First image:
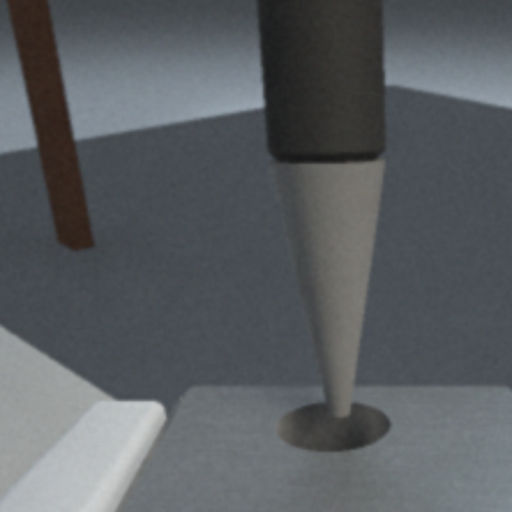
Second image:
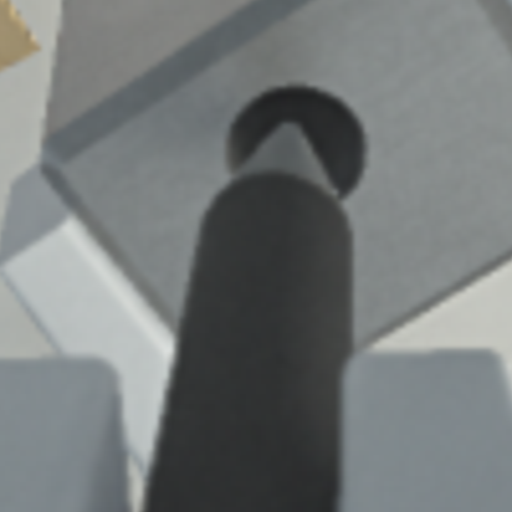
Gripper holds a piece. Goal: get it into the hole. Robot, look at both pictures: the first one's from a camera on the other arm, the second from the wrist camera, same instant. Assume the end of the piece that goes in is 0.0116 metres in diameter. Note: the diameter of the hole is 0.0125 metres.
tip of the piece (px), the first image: (339, 414)
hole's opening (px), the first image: (333, 425)
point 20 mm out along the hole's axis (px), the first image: (324, 242)
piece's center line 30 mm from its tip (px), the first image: (325, 123)
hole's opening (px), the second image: (296, 153)
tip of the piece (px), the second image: (288, 135)
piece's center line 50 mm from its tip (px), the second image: (262, 370)
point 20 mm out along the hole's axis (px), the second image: (307, 254)
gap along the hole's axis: 0.4 mm
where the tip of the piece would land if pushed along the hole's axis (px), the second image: (288, 133)
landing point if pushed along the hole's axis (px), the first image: (339, 417)
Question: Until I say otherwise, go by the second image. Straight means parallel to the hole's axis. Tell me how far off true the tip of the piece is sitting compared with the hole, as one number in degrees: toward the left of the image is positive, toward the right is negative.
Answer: -4°
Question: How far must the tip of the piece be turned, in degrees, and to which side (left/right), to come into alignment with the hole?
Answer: 4 degrees, left
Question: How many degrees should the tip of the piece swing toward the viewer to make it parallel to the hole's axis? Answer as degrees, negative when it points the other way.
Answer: 6
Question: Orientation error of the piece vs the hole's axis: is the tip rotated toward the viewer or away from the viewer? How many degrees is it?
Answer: away, 6°
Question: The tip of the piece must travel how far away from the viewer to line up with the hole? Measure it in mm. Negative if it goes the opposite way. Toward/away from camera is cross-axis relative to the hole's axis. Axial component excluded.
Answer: 1.9
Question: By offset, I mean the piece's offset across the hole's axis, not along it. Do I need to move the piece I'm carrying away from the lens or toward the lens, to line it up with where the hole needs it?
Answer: I need to move it away from the lens.
